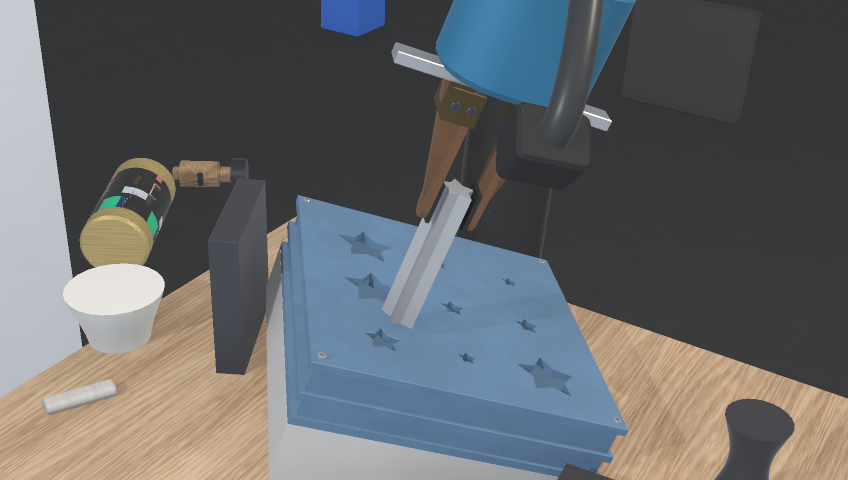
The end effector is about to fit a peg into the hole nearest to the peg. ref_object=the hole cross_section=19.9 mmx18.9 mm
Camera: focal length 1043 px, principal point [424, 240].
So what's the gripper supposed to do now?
Swing the peg's tail end 3 deg to the far side, pivoting on its tip. Move the peg 3.4 mm left and 14.9 mm to the near side. Then push it straight in.

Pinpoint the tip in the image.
[399, 317]

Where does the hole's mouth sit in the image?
[383, 339]

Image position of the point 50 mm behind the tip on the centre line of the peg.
[434, 240]

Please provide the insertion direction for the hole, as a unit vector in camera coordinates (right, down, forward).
[-0.35, 0.84, 0.42]

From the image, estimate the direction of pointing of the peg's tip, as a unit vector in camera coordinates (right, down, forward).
[-0.36, 0.81, 0.46]

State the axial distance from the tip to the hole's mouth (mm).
7.3 mm

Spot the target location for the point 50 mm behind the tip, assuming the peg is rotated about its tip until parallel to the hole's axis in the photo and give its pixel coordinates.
[432, 236]

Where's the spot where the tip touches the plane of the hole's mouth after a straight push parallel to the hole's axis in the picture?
[394, 328]
